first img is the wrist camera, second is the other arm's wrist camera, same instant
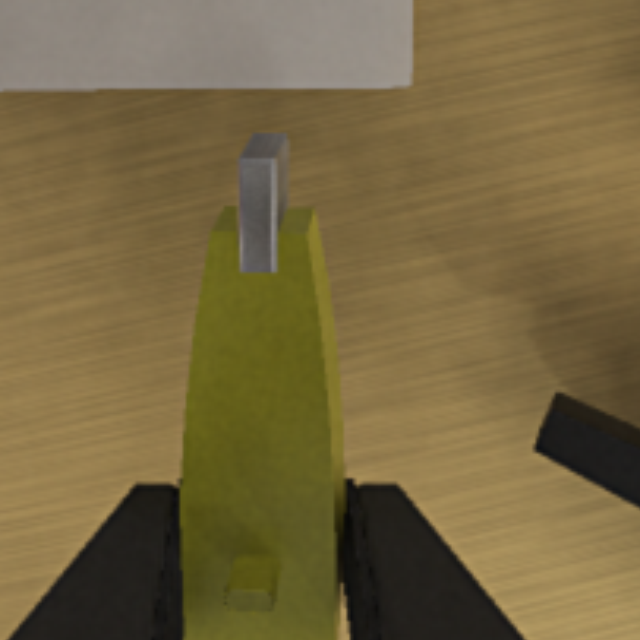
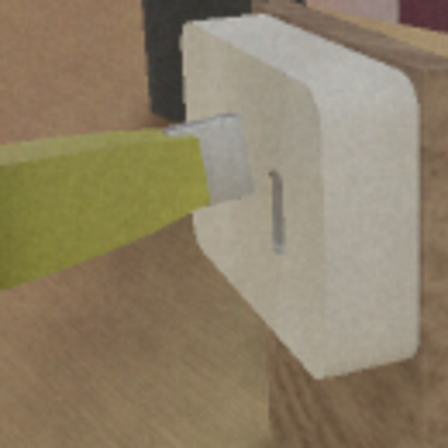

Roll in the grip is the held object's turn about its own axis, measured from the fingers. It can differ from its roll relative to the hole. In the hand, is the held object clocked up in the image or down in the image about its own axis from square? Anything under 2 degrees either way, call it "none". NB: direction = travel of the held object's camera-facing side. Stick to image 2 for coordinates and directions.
Up
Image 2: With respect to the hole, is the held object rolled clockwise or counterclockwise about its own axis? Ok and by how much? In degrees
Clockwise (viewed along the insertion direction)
Counterclockwise, 6.5 degrees
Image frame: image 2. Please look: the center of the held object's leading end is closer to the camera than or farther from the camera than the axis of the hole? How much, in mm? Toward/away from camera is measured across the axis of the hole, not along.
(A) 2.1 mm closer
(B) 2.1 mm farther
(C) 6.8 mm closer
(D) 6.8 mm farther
C
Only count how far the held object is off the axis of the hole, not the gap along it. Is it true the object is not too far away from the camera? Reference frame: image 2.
Yes
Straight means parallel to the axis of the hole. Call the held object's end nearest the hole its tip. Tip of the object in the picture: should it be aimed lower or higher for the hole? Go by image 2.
lower
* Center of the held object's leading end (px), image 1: x=263, y=145
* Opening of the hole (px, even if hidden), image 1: x=224, y=70
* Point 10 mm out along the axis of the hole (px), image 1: x=225, y=182
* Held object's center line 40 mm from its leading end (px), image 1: x=266, y=573
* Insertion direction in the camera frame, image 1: [0.00, -0.97, -0.23]
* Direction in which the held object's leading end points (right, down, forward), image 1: [0.00, -0.95, -0.32]
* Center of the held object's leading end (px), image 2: x=243, y=152
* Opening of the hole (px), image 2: x=277, y=213
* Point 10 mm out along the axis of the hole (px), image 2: x=203, y=226
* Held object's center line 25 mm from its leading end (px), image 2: x=41, y=203
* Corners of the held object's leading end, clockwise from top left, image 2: x=233, y=112, x=240, y=115, x=254, y=192, x=246, y=187
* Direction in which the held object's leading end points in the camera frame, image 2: [0.92, -0.23, 0.32]
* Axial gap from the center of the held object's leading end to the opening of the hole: 5.4 mm
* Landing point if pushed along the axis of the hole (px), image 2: x=284, y=146
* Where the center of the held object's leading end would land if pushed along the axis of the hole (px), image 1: x=263, y=79
